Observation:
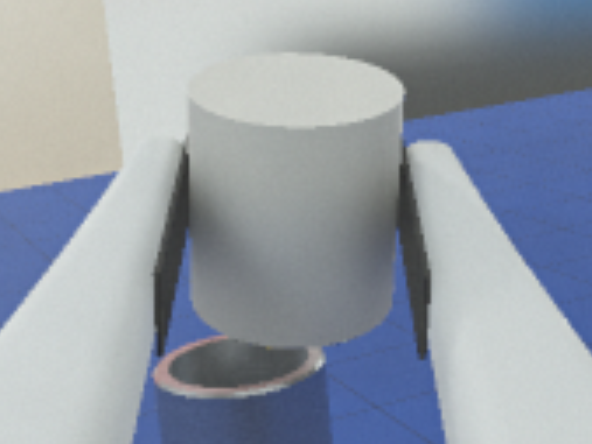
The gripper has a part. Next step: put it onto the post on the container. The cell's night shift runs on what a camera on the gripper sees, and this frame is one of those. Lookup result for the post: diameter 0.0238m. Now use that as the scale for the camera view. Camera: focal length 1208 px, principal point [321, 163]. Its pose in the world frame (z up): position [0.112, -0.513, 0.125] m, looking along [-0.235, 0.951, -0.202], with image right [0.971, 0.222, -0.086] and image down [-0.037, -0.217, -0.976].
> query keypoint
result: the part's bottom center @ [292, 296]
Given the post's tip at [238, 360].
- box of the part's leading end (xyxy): [191, 250, 392, 349]
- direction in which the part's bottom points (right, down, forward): [-0.02, 0.92, 0.40]
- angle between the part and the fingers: 90 degrees
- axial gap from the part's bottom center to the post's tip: 7 mm
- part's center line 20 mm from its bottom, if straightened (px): [279, 157]
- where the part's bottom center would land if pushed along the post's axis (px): [296, 342]
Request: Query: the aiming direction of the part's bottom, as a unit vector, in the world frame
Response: [-0.15, 0.17, -0.97]
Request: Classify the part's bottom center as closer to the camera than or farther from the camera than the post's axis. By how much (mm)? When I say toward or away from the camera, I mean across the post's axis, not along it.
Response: 5 mm farther
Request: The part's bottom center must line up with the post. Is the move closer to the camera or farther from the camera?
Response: closer
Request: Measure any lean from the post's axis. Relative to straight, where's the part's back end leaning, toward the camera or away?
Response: It's leaning toward the camera.
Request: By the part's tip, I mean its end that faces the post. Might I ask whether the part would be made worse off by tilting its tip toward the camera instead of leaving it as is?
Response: No
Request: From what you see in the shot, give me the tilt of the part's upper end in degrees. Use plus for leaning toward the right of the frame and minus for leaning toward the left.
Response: 5°
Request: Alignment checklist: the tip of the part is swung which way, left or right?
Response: left
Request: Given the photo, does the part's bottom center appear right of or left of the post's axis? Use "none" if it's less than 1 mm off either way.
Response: right
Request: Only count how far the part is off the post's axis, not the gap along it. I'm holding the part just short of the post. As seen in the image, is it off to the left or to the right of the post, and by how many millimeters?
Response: To the right, 8 mm
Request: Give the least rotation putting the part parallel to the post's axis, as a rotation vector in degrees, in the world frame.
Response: [-10, -9, 0]
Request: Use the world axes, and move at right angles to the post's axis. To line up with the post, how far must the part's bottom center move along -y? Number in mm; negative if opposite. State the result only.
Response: 7
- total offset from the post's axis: 9 mm
